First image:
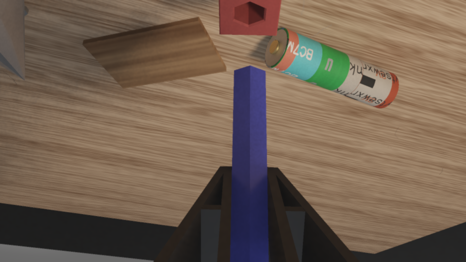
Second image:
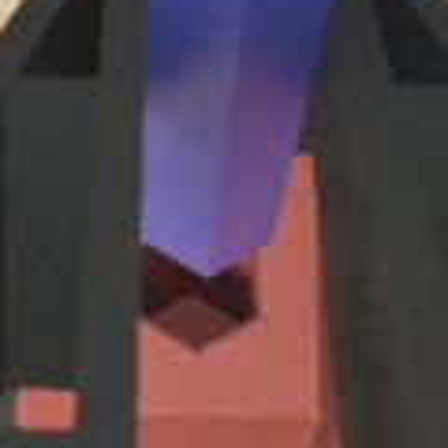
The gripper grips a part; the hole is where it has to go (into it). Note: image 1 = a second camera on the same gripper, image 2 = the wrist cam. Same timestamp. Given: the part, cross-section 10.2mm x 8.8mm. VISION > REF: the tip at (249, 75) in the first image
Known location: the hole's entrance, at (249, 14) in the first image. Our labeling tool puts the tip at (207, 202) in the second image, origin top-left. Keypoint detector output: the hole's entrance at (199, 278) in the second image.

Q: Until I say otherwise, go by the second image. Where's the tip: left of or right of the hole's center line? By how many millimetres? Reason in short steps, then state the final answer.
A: Tip at (207, 202), hole at (199, 278)
Gap along the axis ≈ 22.3 mm
Pushed straight in, it lands at (198, 277)
Its miss has a component of 1.0 px left
Scale that way ≈ 13.19 px/mm
Offset = 1.0 / 13.19 = 0.1 mm
Answer: 0.1 mm left

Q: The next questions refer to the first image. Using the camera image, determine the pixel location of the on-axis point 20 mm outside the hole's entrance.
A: (249, 69)

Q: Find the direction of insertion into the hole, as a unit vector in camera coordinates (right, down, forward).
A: [0.02, -0.88, 0.47]

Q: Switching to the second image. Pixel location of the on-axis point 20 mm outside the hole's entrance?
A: (207, 211)

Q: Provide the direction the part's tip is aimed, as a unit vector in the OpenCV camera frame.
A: [-0.01, 0.44, 0.90]

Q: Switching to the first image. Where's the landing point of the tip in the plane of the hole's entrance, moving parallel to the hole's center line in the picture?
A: (249, 15)
